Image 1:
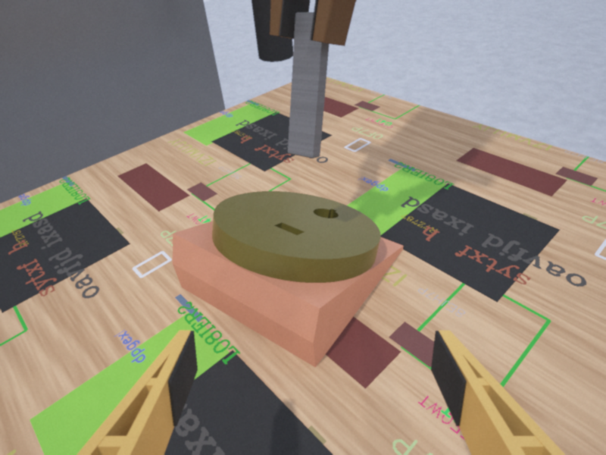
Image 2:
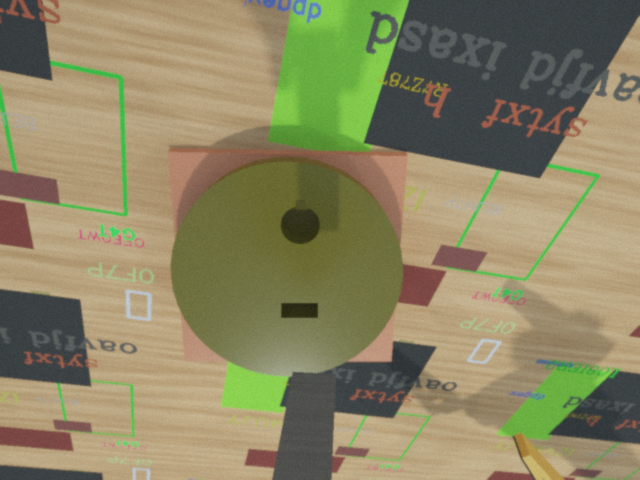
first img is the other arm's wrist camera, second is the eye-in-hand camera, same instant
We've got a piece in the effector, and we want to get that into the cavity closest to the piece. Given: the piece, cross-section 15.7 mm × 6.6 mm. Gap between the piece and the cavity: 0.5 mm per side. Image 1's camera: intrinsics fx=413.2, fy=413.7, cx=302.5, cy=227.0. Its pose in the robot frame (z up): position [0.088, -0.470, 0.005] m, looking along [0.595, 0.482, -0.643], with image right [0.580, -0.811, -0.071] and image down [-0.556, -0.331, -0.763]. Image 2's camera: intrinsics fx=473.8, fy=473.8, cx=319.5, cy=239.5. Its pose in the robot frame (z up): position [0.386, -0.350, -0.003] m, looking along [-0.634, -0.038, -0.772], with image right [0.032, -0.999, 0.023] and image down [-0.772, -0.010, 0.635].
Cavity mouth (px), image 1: (289, 228)
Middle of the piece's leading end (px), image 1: (303, 155)
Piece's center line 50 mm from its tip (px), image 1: (310, 50)
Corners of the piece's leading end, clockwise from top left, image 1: (289, 153), (295, 152), (318, 157), (312, 158)
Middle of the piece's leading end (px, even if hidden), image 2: (314, 379)
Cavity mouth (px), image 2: (299, 310)
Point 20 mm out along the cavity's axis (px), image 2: (299, 332)
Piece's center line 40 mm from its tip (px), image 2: (304, 463)
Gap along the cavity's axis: 45.1 mm
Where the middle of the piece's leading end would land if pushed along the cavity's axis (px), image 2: (312, 320)
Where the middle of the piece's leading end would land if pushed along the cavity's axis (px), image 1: (292, 234)
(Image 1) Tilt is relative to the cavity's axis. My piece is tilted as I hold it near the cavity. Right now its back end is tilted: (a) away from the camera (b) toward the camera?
a
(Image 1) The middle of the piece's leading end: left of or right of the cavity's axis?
Right
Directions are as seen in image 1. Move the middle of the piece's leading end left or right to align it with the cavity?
Left
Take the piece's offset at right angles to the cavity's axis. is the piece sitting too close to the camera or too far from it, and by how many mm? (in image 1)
too close to the camera, 7.4 mm
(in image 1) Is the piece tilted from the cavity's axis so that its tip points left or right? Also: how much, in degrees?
Right, 4 degrees
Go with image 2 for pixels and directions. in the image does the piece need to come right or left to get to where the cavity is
left
